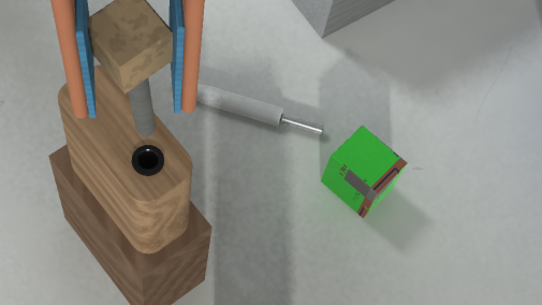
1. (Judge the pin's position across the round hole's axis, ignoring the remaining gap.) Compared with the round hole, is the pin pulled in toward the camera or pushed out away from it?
Pushed out
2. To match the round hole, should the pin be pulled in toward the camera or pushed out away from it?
Pulled in
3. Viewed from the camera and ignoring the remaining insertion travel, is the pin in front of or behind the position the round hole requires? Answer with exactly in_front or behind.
behind
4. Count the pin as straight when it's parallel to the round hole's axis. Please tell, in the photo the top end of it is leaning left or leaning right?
left
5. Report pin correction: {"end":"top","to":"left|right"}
{"end":"top","to":"right"}
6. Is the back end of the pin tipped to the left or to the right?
left
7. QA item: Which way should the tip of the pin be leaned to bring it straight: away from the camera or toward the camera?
The tip should be leaned 5° toward the camera.
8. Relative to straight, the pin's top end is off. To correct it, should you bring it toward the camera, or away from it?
away
